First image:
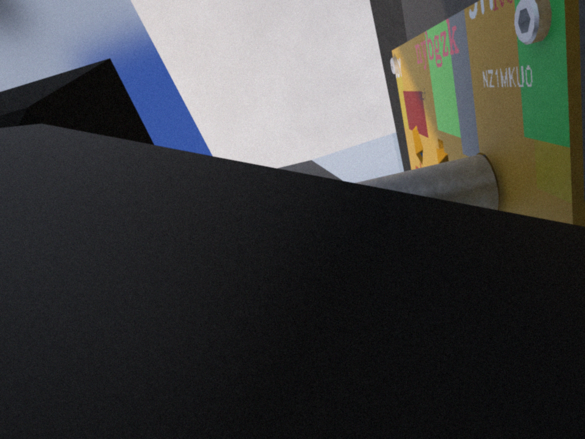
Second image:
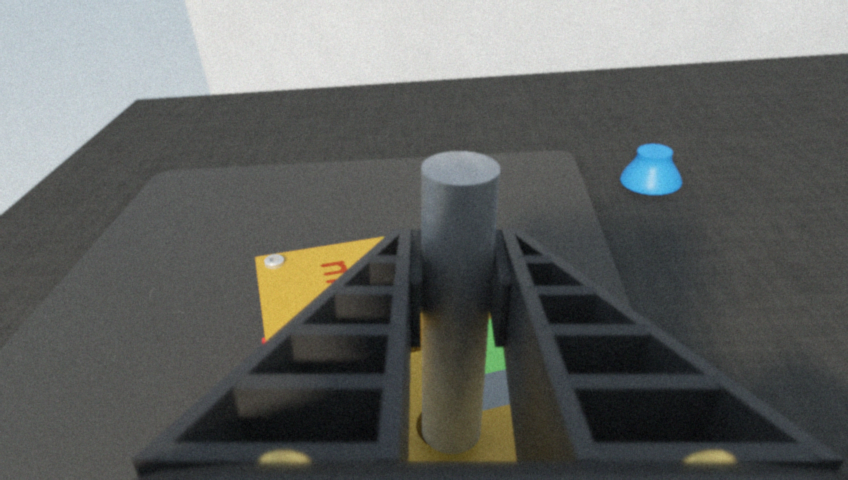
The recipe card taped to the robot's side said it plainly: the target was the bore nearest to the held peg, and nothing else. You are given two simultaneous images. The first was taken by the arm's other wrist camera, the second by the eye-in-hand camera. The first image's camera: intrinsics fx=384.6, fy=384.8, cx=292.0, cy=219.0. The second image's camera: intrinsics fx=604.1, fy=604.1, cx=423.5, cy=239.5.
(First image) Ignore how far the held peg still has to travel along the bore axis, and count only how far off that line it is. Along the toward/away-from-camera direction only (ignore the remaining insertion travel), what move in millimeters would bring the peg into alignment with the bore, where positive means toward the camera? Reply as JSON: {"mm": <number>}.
{"mm": -2.4}
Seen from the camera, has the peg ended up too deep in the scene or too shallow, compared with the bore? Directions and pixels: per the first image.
Too shallow
